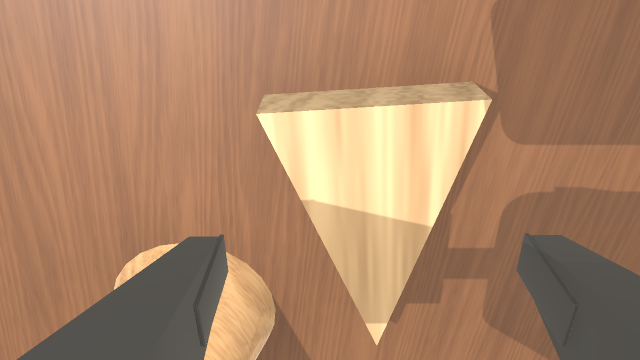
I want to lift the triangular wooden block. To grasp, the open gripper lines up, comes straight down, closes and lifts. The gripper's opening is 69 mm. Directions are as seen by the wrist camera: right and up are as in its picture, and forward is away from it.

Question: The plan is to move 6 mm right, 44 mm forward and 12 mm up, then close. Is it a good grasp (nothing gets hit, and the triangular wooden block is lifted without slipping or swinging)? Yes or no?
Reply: Yes

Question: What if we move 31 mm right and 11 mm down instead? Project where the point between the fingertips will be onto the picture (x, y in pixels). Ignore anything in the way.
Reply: [504, 300]

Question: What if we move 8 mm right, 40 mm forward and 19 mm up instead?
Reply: [381, 174]

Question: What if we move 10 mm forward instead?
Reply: [367, 246]

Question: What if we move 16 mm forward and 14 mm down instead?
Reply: [365, 295]

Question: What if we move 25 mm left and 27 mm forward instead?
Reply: [277, 238]

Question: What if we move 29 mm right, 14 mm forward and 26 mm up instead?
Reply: [474, 144]

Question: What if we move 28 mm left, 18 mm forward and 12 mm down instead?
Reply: [261, 286]
